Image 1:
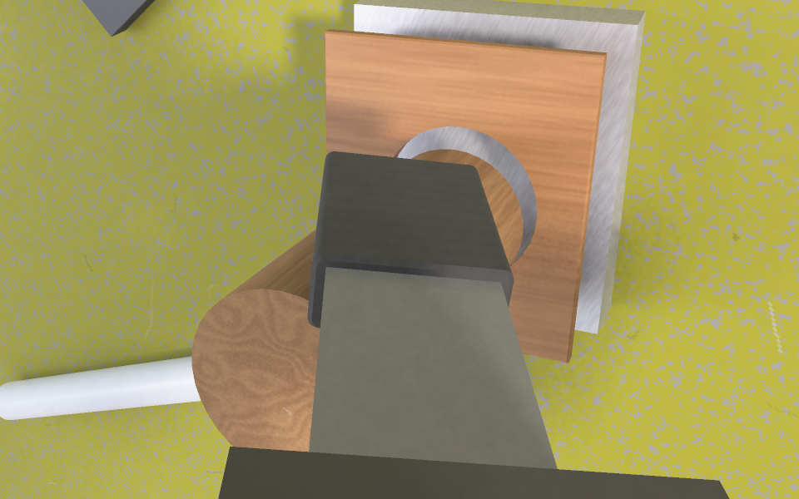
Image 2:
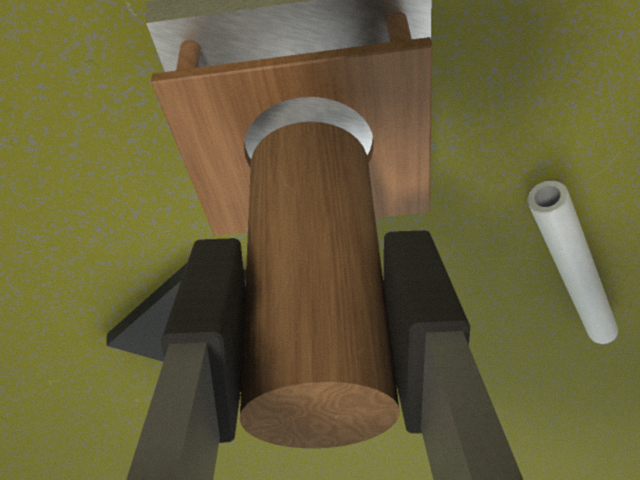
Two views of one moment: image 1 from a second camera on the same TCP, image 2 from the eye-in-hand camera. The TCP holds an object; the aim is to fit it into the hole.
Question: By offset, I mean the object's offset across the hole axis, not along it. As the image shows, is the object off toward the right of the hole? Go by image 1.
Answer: Yes
